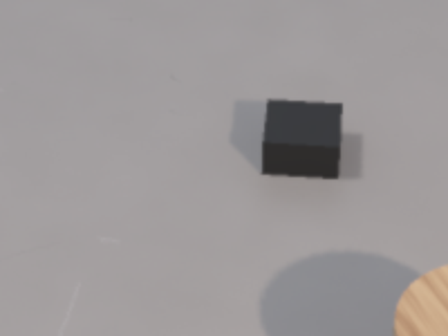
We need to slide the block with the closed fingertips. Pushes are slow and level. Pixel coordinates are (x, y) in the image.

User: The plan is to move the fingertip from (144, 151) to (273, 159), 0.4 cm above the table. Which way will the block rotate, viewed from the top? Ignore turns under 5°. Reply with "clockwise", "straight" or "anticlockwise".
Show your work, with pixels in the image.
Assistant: In the image, it goes mostly right.
The center of mass is at (302, 138).
The push's line passes below the center of mass.
Pushing right, below the center of mass, turns it counterclockwise.
Answer: anticlockwise
